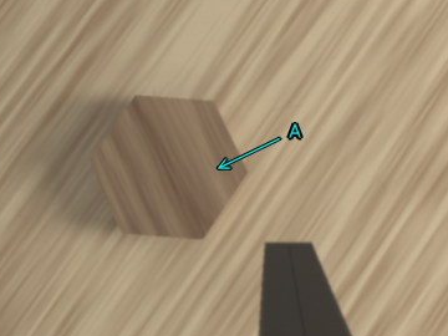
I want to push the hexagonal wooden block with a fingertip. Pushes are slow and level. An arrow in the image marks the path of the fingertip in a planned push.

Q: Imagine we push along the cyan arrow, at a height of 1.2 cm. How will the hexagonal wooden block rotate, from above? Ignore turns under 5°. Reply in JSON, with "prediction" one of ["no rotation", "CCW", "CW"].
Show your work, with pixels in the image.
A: The push goes from [279, 138] to [218, 168].
In the image, it goes mostly left.
The center of mass is at [170, 166].
The push's line passes below the center of mass.
Pushing left, below the center of mass, turns it clockwise.
Answer: {"prediction": "CW"}
